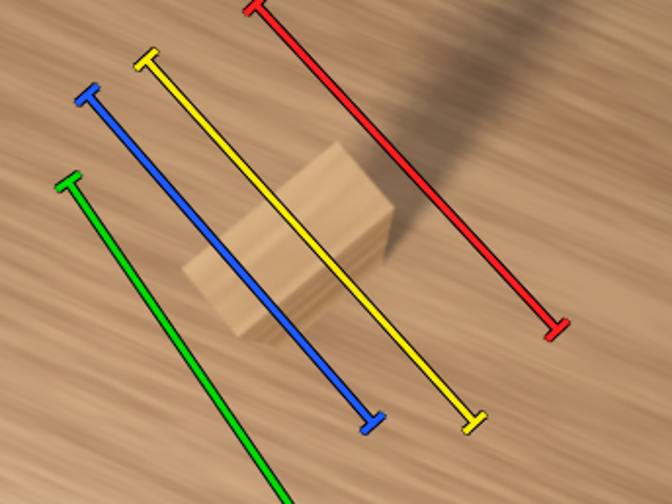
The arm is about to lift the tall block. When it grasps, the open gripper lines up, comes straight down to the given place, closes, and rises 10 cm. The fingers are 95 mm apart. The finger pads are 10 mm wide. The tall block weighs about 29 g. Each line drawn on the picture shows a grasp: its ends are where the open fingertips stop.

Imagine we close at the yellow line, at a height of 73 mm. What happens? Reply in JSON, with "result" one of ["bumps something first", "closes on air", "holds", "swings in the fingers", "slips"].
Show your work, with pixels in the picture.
Open fingertips: (146, 59) and (474, 422)
Way in: clear.
The fingers overlap it by 11 mm from their tips.
Width at the pads: 15 mm
Once gripped, the pads press on it head-on.
Weight: about 29 g
Center of mass: (304, 267), 3 mm horizontally from the middle of where it's gripped
The pads can hold that.
Answer: {"result": "holds"}
